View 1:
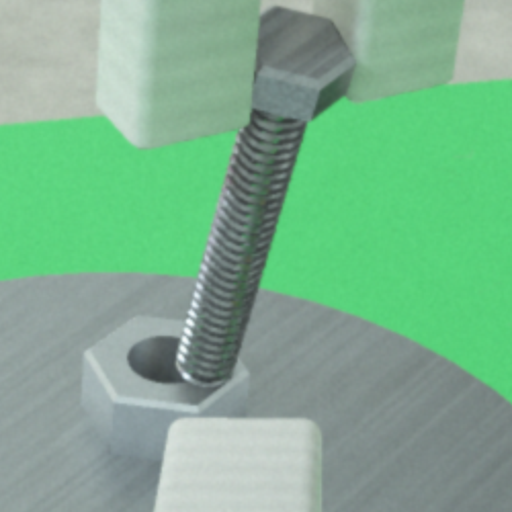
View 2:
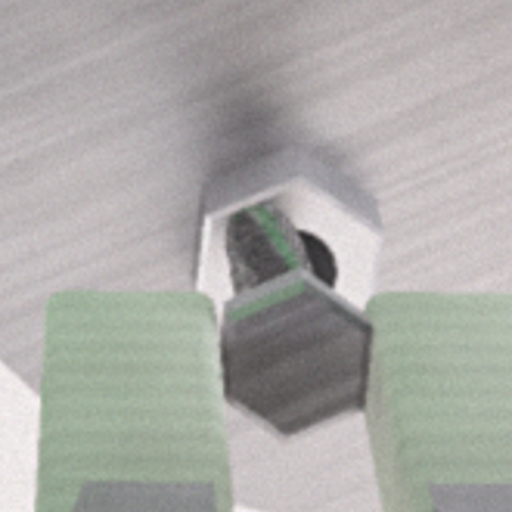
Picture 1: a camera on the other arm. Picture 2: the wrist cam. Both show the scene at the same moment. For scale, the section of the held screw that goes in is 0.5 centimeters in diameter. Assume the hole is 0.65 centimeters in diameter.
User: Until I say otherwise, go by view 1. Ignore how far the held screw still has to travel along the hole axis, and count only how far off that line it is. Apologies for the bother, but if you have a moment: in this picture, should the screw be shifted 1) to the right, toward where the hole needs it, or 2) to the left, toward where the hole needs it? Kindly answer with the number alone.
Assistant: 2

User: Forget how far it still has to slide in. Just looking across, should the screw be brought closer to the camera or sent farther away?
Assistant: farther away

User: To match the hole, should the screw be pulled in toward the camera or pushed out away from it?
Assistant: Pushed out

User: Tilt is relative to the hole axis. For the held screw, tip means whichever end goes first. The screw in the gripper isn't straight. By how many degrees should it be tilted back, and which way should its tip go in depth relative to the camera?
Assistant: 11°, tip toward the camera

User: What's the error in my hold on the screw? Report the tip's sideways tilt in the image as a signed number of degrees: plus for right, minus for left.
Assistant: -7°
